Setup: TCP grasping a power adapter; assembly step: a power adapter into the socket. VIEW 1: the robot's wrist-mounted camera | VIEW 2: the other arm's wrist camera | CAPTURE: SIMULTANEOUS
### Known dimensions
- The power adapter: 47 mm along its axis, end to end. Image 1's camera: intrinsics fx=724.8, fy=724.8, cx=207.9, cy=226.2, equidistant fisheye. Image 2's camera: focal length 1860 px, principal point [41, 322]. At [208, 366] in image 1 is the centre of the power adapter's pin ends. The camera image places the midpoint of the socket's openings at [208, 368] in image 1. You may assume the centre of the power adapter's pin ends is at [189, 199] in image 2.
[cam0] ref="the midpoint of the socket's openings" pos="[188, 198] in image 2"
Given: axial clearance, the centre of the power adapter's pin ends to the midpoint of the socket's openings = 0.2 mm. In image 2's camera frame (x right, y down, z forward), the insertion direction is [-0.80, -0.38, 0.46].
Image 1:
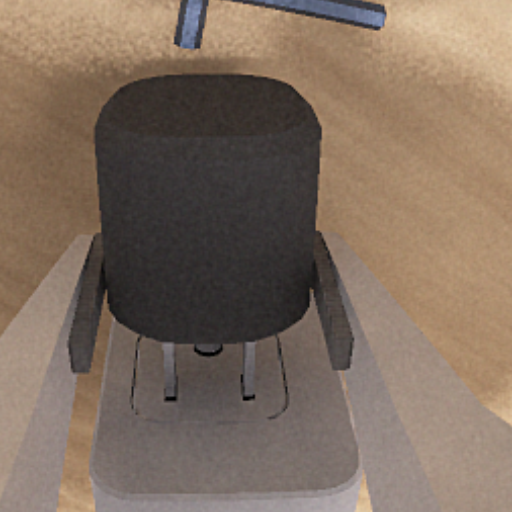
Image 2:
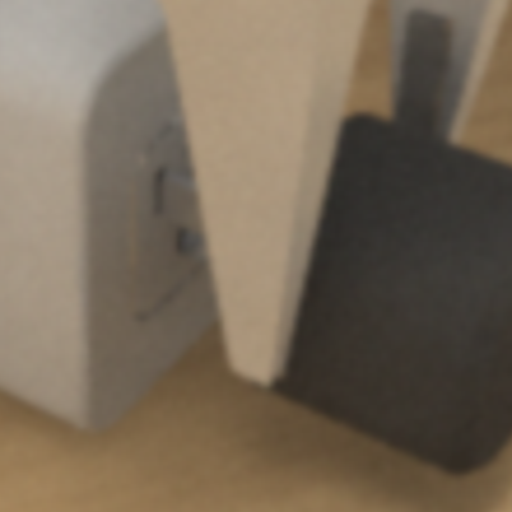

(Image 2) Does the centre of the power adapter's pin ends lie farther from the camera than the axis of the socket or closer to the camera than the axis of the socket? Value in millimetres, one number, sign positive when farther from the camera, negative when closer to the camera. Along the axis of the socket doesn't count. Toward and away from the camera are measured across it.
0

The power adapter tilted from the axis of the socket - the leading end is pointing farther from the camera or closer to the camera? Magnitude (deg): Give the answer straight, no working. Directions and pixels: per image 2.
0°
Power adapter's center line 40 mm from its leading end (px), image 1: [207, 147]
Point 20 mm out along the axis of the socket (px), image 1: [208, 268]
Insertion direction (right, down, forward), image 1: [0.01, 0.89, 0.46]
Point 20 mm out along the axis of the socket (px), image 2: [327, 255]
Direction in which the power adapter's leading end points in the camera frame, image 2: [-0.80, -0.38, 0.46]
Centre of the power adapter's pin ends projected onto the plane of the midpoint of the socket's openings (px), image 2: [188, 199]
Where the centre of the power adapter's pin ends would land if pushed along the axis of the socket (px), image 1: [208, 367]
